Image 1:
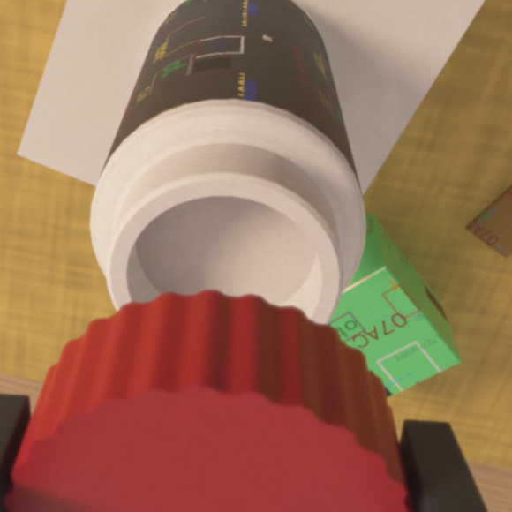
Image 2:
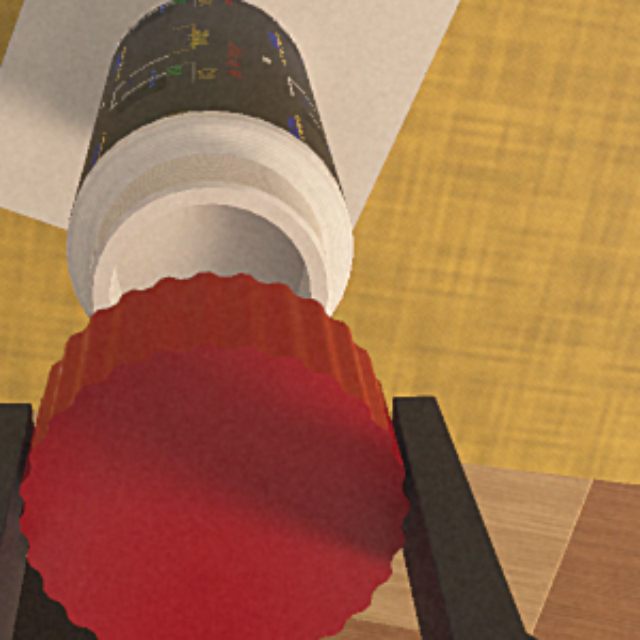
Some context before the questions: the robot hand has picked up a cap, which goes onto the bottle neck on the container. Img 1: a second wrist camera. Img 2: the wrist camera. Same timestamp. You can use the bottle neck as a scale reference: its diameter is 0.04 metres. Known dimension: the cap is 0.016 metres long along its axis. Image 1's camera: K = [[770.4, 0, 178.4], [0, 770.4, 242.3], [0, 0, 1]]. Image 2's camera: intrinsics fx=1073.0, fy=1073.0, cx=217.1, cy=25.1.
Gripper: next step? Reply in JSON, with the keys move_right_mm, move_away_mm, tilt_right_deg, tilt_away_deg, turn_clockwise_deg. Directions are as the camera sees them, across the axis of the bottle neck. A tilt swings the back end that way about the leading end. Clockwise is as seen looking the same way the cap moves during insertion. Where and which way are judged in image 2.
{"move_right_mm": 0.0, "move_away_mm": 0.4, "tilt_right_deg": 0, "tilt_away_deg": 0, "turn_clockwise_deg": 0}
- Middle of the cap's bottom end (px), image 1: (212,433)
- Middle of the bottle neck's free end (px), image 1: (223,282)
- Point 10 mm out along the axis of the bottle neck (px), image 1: (220,318)
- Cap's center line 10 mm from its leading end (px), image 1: (208,495)
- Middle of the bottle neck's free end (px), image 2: (210,296)
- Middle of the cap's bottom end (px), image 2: (213,427)
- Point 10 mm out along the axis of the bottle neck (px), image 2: (211,329)
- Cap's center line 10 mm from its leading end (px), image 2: (213,478)
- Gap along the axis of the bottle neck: 34 mm
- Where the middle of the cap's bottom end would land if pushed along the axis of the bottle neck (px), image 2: (210,294)
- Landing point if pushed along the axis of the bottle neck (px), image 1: (222,284)
